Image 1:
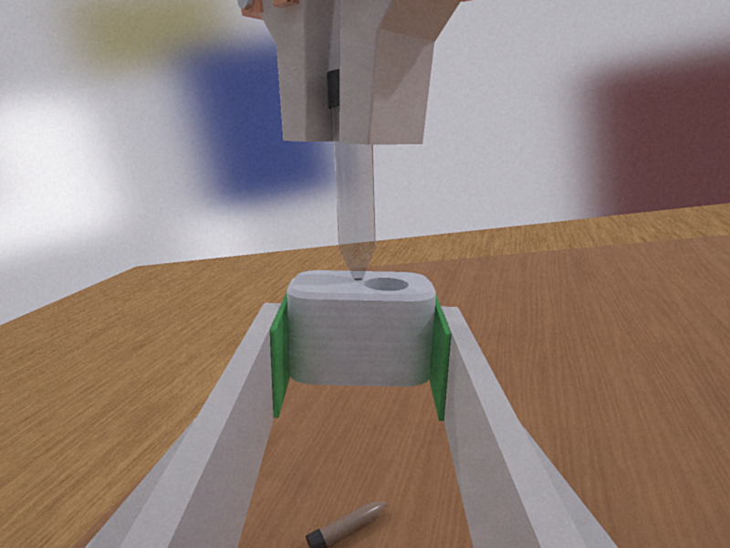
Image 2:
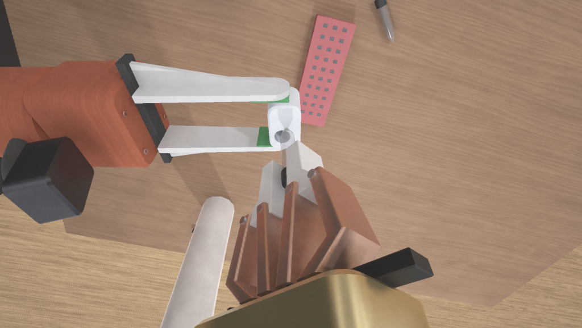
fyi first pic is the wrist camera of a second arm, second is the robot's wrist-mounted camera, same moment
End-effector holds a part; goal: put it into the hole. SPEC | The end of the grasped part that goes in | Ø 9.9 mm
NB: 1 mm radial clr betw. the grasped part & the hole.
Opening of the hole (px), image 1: (386, 284)
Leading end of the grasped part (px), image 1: (358, 279)
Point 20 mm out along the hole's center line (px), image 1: (389, 207)
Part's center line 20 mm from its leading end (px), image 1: (355, 203)
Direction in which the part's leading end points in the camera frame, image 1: [0.03, 0.97, 0.22]
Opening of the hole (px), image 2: (282, 136)
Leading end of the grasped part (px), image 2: (286, 128)
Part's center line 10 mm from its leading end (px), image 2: (287, 137)
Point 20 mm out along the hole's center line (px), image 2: (282, 156)
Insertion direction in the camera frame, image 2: [0.00, -0.72, 0.69]
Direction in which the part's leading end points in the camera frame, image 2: [-0.06, -0.68, 0.73]
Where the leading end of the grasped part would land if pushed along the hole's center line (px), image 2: (286, 128)
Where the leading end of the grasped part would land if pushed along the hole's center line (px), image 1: (358, 280)
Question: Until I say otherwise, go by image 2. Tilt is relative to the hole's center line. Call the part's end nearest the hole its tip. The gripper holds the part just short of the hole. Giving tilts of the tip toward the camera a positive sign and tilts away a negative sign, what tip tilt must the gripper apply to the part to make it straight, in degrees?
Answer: +3°
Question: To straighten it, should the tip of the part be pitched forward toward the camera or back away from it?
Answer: The tip should be pitched forward toward the camera.
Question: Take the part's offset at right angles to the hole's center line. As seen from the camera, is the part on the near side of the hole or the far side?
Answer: near
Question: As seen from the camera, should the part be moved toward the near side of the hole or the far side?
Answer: far
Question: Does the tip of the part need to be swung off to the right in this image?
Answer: Yes.
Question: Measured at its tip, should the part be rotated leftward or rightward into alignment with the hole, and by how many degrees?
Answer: Rightward, 3°
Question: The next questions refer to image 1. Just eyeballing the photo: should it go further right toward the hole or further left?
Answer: It should go further right.
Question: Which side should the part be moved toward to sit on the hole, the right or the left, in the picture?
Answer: right
